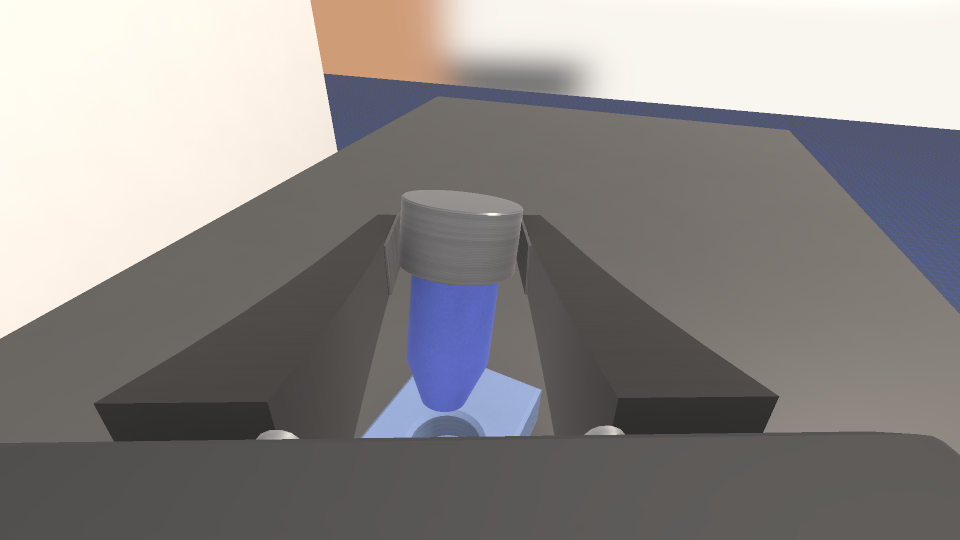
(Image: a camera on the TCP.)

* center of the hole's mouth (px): [444, 443]
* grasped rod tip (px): [443, 397]
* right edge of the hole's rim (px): [481, 440]
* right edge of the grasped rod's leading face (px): [465, 398]
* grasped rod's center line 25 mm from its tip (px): [449, 336]
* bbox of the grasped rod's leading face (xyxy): [421, 385, 465, 412]
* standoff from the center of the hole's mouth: 25.2 mm
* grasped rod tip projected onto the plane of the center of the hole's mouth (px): [445, 439]
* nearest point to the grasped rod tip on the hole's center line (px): [442, 402]
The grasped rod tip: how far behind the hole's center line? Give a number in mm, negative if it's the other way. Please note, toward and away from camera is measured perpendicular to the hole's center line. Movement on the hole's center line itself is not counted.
2.0
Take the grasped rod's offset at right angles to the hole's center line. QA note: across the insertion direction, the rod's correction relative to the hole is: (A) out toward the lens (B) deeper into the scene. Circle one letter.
A
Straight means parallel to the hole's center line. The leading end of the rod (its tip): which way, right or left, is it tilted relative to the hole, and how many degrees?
Left, 7°
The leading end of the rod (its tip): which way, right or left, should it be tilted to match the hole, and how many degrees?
Right, 7°
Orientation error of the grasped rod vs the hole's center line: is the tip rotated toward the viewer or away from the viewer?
toward
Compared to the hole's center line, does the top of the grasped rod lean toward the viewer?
no
